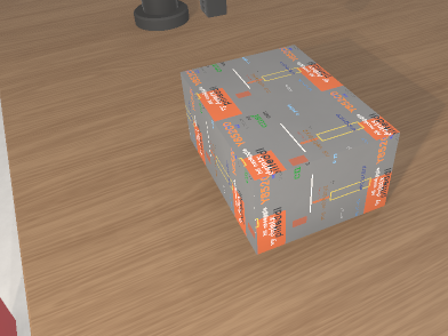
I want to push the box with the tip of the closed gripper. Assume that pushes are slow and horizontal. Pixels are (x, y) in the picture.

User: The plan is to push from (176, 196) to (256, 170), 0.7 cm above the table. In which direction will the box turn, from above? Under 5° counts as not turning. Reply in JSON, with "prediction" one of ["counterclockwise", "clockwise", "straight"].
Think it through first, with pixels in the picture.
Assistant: In the picture, it goes mostly right.
The center of mass is at (278, 136). Projected to the push's height, it's at (278, 163).
The push's line passes through the center of mass.
Pushing right, through the center of mass, slides it with almost no turn.
Answer: {"prediction": "straight"}
